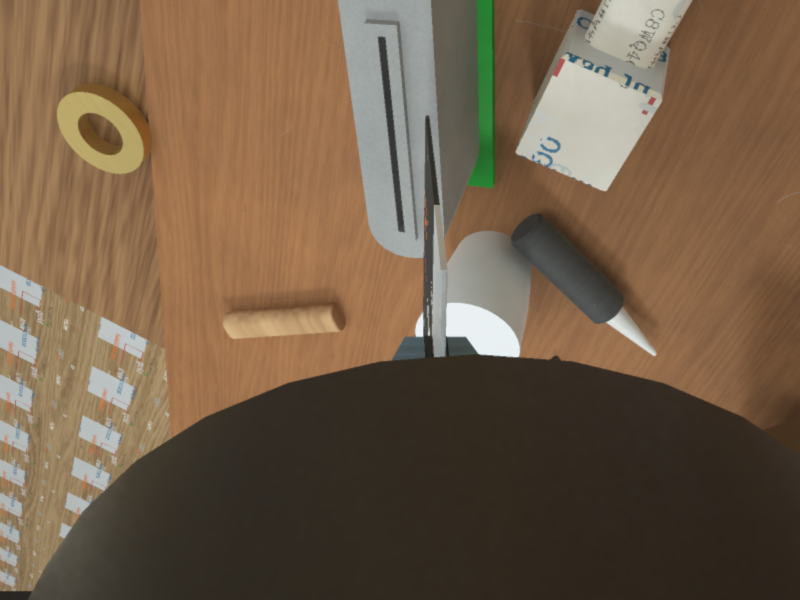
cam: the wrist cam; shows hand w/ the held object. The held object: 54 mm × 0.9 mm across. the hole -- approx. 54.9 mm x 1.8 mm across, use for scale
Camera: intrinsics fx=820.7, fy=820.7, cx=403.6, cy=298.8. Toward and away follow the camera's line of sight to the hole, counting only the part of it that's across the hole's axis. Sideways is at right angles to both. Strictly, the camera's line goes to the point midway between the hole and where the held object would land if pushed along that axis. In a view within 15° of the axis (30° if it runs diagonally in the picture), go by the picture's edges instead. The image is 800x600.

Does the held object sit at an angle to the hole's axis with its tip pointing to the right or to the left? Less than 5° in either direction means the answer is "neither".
Left

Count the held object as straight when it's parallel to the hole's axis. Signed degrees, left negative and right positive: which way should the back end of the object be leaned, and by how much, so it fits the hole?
-8°

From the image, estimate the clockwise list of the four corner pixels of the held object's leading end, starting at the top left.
[425, 121], [429, 121], [426, 324], [422, 324]

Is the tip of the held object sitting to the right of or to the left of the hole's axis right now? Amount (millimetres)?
Right, 16.1 mm

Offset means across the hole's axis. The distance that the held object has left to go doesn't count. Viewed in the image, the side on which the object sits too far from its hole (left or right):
Right

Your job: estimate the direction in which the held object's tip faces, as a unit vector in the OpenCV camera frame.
[0.00, -0.43, 0.90]

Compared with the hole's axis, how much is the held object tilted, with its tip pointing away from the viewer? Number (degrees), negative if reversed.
24

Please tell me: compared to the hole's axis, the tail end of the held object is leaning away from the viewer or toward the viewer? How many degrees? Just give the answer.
Toward, 24°

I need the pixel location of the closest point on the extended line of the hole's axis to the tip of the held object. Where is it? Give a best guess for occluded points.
[373, 177]

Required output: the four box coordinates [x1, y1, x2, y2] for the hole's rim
[377, 38, 404, 230]

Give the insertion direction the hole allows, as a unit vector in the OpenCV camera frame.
[0.29, -0.68, 0.68]

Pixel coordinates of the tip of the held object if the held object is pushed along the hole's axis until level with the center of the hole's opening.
[441, 193]

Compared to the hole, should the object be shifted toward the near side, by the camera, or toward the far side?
Toward the near side, 7.0 mm.

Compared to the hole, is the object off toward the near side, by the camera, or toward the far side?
Toward the far side, 7.0 mm.

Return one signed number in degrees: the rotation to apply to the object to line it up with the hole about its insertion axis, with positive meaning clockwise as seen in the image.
-2

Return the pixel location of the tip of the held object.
[425, 228]

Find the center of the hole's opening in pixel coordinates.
[392, 143]

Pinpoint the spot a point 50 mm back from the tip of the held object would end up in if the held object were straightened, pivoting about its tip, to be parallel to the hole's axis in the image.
[356, 386]
